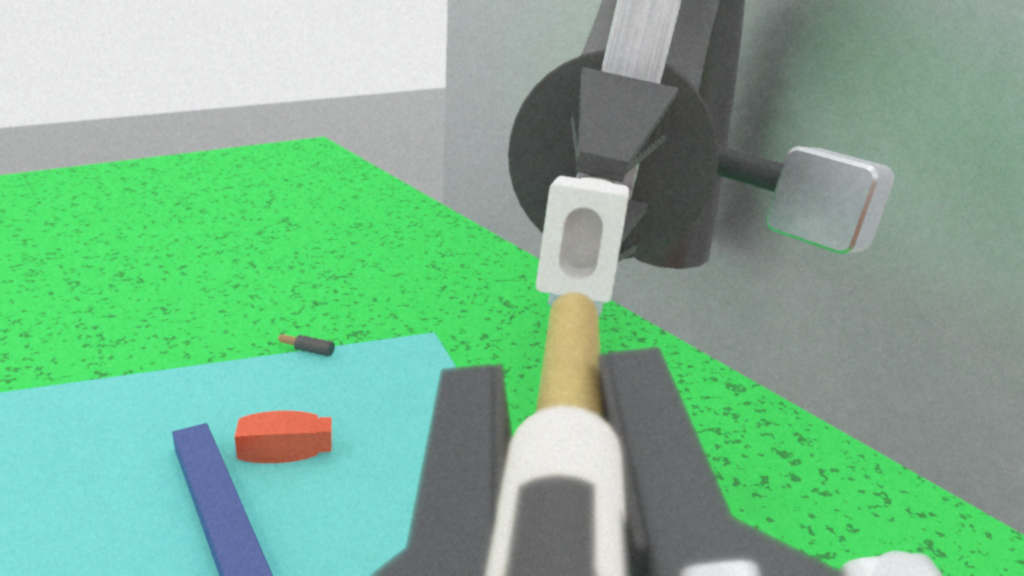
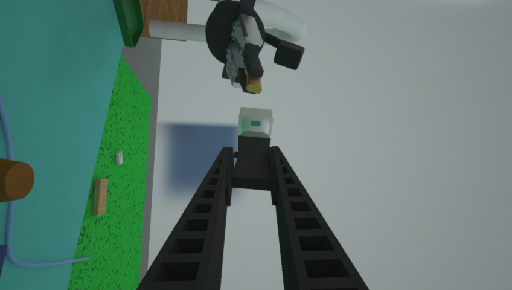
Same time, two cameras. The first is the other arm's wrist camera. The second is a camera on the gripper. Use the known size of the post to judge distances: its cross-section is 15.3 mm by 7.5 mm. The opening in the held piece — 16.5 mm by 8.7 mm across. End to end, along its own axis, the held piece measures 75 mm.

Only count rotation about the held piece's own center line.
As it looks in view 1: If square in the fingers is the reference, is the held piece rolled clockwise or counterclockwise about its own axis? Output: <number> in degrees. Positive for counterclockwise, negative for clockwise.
5
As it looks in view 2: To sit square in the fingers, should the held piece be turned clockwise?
No
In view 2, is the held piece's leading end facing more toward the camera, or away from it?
Away
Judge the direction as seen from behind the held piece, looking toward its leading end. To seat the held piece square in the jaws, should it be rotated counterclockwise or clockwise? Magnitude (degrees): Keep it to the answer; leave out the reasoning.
5° counterclockwise
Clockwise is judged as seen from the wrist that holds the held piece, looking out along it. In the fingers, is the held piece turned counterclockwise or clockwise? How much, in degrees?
5° clockwise
